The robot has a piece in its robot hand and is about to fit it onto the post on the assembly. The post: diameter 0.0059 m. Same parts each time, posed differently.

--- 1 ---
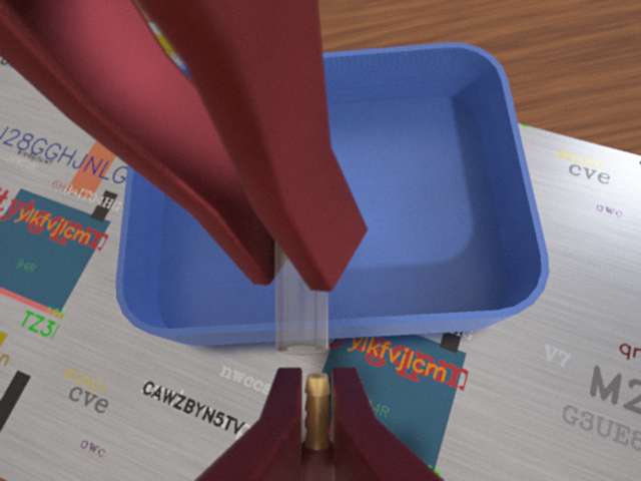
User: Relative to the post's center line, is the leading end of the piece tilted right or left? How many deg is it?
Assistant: 0°
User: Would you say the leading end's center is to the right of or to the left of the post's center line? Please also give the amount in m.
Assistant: left, 0.0034 m
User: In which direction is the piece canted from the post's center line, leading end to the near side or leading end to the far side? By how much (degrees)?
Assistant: 0°
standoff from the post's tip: 0.0070 m

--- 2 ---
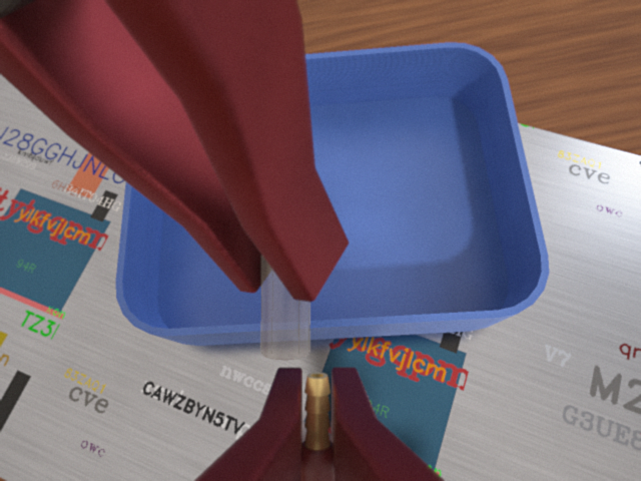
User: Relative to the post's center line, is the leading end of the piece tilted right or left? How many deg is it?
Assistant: left, 1°
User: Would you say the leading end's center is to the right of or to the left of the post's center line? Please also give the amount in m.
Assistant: left, 0.0073 m
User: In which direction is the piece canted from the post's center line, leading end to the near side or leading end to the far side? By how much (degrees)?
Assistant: far side, 1°
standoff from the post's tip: 0.0044 m

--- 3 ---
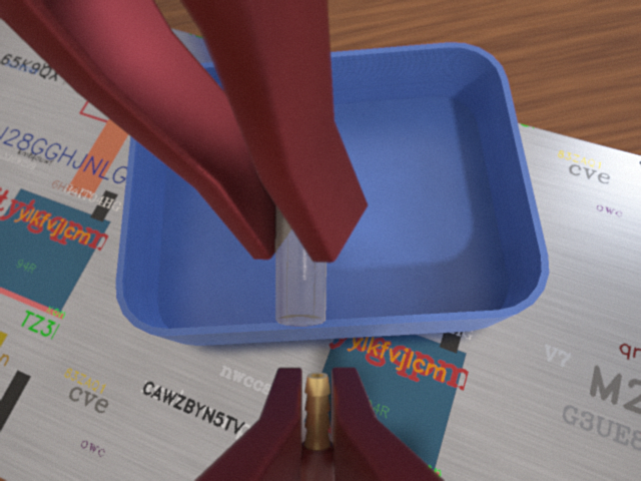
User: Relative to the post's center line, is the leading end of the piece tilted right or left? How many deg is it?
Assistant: left, 1°
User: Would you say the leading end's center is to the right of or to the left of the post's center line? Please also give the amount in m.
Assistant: left, 0.0038 m
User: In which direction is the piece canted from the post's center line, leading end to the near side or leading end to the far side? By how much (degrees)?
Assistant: far side, 4°
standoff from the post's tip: 0.0124 m

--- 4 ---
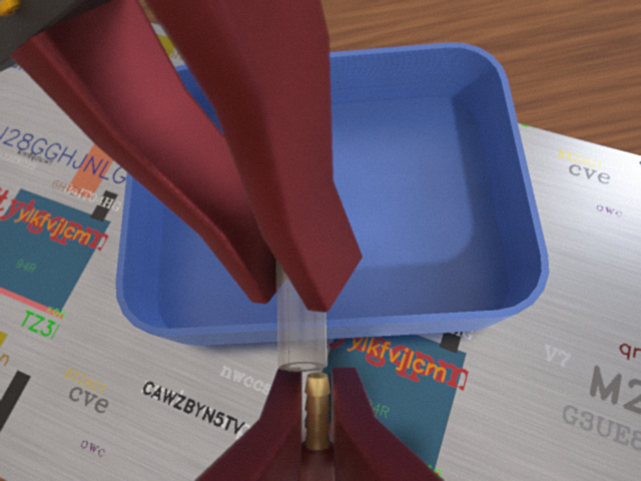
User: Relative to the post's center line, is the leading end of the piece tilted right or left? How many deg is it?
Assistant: right, 1°
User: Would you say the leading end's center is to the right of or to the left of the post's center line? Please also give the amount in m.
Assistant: left, 0.0033 m
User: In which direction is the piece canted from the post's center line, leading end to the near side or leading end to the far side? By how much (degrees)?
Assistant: near side, 4°
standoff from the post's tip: 0.0015 m

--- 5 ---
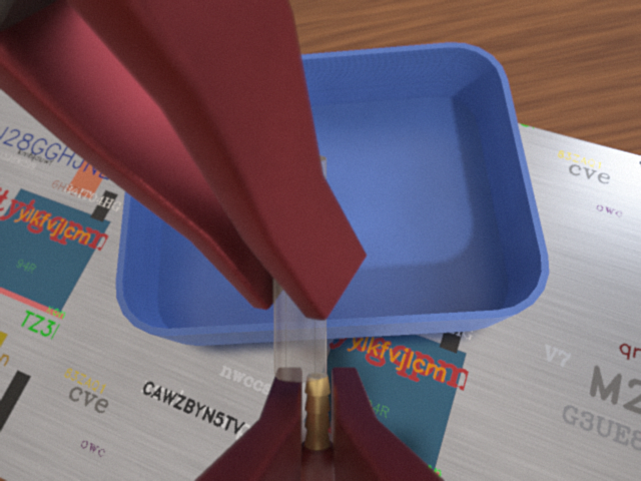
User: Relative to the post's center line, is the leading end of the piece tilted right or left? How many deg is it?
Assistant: 0°
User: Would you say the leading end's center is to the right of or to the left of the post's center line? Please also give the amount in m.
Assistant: left, 0.0037 m
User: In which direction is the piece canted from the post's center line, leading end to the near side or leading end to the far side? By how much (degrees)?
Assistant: 0°
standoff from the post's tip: 0.0016 m
